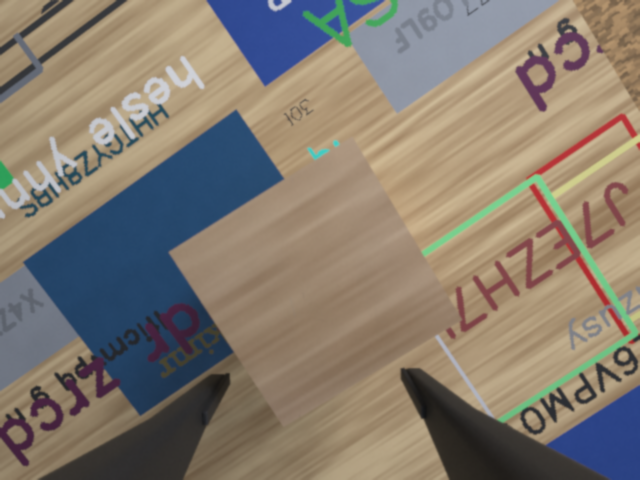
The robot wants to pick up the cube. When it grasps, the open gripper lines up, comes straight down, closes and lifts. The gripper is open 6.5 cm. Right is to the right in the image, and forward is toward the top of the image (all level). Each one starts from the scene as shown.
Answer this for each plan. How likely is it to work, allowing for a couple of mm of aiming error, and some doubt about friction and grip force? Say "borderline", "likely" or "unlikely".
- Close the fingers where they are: unlikely
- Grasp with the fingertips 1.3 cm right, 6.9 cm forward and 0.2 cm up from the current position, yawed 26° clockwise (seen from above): unlikely
